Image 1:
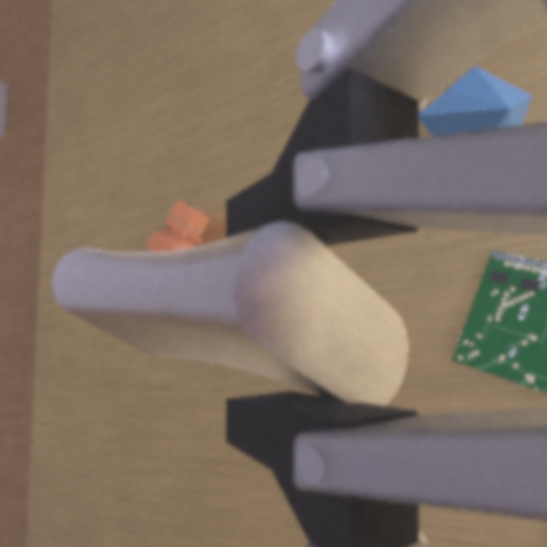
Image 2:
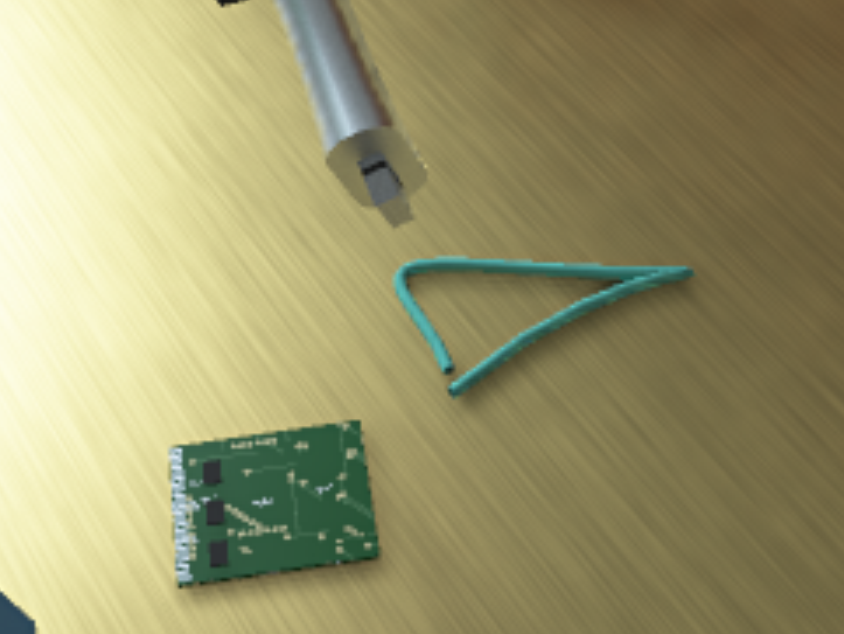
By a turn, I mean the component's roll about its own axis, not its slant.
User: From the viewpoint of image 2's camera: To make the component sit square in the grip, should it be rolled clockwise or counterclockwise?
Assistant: clockwise
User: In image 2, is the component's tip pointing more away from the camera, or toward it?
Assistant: toward
